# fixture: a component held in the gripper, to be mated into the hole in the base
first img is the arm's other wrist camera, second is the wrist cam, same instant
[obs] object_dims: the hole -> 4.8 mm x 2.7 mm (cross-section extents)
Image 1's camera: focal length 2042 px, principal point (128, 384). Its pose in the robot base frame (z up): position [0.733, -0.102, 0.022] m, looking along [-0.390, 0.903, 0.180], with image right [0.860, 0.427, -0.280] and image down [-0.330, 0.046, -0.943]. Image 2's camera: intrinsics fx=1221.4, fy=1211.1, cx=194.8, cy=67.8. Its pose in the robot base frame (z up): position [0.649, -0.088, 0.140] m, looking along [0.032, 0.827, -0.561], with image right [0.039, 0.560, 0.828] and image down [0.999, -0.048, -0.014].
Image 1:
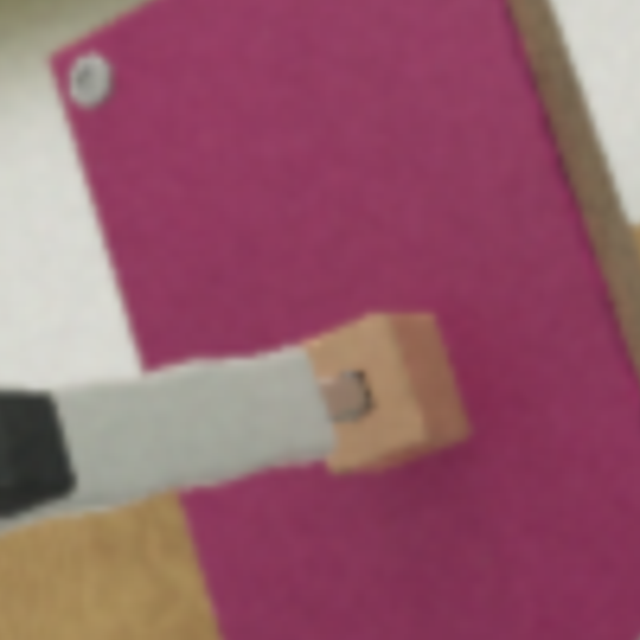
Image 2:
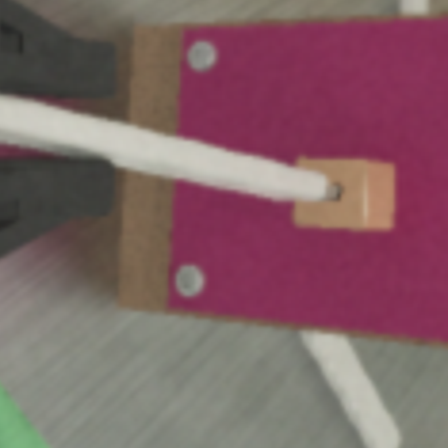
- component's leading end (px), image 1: (355, 394)
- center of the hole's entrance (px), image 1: (356, 393)
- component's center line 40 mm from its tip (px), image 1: (90, 445)
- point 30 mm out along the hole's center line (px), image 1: (184, 398)
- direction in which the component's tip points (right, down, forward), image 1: [0.61, -0.09, 0.79]
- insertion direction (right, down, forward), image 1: [0.56, -0.01, 0.83]
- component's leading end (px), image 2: (327, 193)
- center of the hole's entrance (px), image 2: (329, 193)
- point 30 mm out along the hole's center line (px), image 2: (226, 186)
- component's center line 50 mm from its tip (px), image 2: (119, 145)
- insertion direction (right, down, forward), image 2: [0.56, 0.12, 0.82]
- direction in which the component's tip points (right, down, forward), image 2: [0.60, 0.20, 0.77]
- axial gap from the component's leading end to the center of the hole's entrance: 0 mm
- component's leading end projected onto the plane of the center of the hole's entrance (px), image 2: (328, 193)
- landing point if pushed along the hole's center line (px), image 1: (357, 394)
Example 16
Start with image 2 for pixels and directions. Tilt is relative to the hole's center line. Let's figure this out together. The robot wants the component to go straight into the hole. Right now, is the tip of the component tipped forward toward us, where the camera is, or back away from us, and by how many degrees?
Forward toward us, 4 degrees.
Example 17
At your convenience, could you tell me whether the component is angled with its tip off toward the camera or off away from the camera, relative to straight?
Toward
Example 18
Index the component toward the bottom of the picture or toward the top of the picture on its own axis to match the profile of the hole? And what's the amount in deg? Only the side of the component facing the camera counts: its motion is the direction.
Hard to tell from this view: somewhere between 16° up and 17° down. I'd look again from closer, or from another side.
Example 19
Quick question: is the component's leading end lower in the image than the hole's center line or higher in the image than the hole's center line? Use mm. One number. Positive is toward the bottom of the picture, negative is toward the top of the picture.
0
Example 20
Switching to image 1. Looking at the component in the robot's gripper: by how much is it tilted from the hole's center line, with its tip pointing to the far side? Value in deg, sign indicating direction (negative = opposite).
-3
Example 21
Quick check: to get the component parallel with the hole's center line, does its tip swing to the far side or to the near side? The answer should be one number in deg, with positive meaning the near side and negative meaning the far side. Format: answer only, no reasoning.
-3
